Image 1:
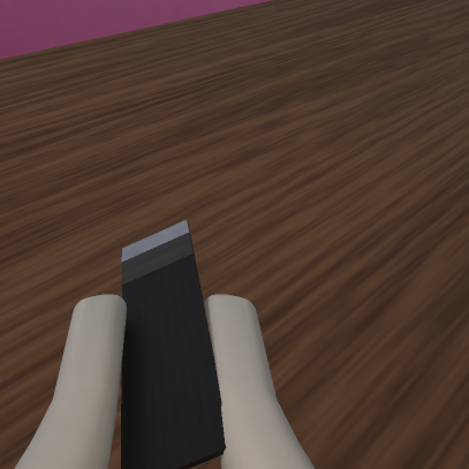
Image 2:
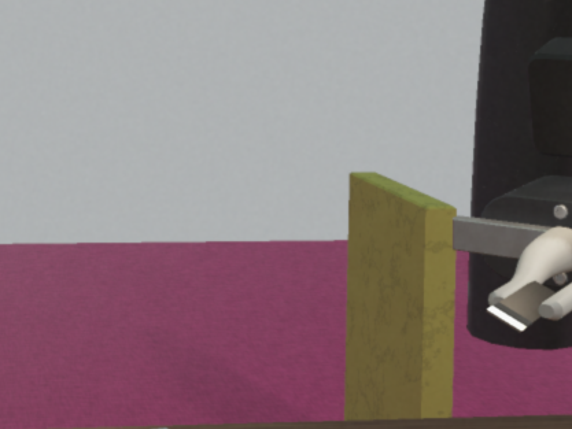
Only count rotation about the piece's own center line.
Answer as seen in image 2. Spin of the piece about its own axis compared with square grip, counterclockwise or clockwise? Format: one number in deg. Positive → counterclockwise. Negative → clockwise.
-24.7
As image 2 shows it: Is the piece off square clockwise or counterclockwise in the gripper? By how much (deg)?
clockwise, 24.7°
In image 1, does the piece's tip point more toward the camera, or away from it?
away
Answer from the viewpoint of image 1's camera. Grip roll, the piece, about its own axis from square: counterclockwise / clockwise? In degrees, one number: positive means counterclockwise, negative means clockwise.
+24.7
